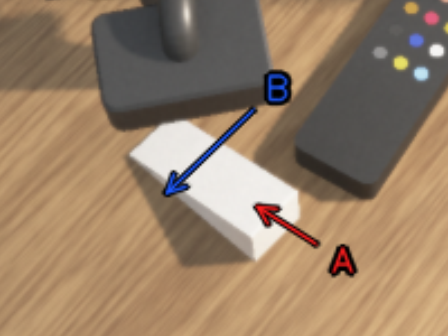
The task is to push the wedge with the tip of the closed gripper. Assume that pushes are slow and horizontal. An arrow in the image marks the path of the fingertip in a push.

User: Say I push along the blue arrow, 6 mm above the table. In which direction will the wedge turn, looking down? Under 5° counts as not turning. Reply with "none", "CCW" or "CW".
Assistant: CCW
